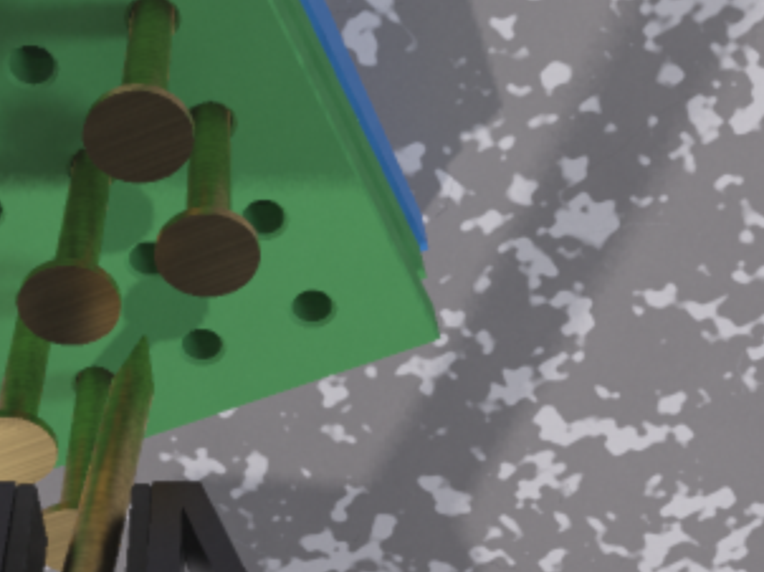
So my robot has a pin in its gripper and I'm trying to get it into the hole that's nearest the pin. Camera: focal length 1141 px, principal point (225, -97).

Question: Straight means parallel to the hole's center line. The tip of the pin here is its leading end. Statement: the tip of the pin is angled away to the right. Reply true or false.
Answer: true
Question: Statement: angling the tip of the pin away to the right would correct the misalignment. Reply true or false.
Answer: false
